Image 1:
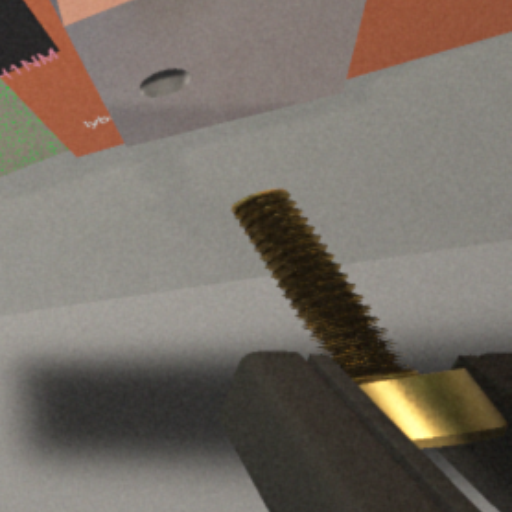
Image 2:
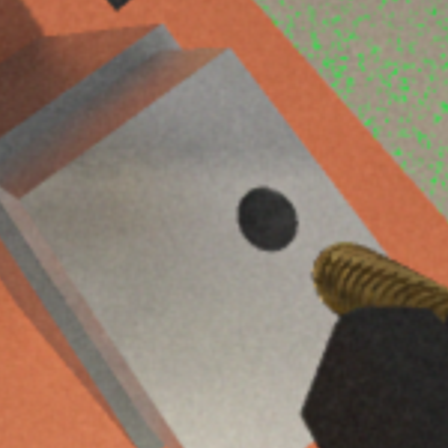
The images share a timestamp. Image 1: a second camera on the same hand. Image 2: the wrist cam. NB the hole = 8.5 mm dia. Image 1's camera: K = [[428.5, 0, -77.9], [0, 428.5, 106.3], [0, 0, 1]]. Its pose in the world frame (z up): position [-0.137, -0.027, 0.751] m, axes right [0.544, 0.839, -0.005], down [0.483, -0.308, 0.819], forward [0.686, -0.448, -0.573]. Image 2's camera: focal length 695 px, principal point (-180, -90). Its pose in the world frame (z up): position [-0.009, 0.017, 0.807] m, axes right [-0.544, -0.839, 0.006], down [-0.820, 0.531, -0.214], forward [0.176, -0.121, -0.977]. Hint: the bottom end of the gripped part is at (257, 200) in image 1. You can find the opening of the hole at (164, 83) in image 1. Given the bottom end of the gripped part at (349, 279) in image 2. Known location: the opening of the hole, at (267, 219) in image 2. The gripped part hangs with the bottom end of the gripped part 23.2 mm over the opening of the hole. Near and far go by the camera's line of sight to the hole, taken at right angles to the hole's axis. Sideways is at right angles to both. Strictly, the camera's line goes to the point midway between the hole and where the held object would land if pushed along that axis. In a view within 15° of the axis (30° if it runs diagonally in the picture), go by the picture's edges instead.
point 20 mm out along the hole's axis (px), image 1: (205, 183)
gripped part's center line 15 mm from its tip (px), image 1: (328, 306)
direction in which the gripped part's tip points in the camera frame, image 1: [-0.12, -0.78, 0.62]
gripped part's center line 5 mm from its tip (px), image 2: (381, 297)
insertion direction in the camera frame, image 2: [-0.01, 0.21, 0.98]
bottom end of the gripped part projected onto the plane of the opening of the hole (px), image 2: (225, 228)
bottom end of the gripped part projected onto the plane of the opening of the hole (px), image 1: (201, 79)

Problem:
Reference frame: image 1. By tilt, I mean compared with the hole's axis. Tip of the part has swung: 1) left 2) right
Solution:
1

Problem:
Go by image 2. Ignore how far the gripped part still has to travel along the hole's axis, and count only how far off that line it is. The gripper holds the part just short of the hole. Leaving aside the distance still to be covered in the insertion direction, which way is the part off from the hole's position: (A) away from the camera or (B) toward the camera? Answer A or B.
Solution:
B

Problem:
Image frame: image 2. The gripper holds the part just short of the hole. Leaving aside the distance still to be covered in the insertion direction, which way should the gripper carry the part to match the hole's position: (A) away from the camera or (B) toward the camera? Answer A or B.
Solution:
A
